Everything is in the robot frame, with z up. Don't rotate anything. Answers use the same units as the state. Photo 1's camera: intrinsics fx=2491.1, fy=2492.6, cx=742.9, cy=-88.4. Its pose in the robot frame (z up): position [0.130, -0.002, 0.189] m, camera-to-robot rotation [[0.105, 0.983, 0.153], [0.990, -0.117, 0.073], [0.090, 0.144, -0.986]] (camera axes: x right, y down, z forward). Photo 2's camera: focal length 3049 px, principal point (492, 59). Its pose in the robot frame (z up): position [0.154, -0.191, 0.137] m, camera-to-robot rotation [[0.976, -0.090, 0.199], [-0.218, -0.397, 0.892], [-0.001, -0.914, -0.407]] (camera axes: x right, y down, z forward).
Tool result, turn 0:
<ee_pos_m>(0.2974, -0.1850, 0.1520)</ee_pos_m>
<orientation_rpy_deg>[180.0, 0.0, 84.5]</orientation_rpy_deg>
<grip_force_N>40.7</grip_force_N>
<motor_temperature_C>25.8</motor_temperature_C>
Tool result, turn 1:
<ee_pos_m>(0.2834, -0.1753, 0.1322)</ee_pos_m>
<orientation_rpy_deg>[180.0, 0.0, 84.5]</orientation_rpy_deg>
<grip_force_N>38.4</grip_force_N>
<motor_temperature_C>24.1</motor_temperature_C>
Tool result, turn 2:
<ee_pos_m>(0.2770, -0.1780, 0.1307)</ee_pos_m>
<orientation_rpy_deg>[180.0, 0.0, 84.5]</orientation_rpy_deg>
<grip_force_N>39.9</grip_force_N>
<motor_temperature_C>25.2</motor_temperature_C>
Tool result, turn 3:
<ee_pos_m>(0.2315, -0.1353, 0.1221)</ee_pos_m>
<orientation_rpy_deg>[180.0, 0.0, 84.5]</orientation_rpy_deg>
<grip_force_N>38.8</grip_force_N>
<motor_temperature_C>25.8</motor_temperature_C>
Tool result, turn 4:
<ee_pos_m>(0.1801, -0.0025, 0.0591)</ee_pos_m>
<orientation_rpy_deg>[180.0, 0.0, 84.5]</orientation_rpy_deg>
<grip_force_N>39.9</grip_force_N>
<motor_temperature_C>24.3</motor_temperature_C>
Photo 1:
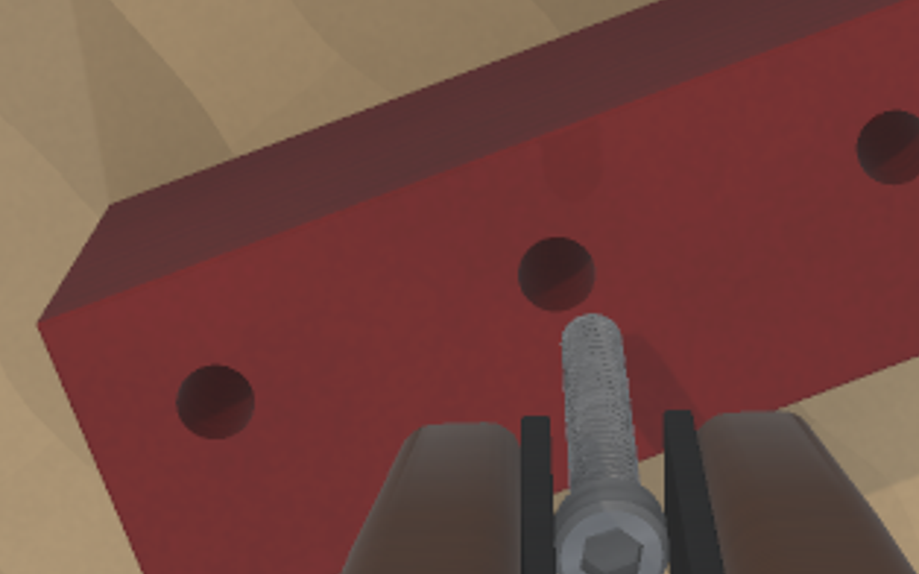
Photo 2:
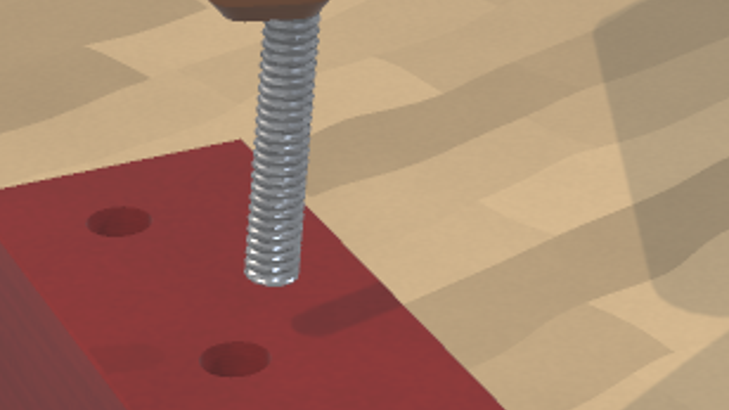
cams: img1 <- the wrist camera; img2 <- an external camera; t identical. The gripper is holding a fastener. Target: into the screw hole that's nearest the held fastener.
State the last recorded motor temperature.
24.3 C
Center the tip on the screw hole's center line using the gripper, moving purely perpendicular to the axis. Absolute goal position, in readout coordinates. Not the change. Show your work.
Now at (0.1801, -0.0025, 0.0591)
Move by (-0.0030, -0.0018, 0.0000)
x: 0.1801 - 0.0030 = 0.1771
y: -0.0025 - 0.0018 = -0.0043
z: 0.0591 + 0.0000 = 0.0591
Final answer: (0.1771, -0.0043, 0.0591)
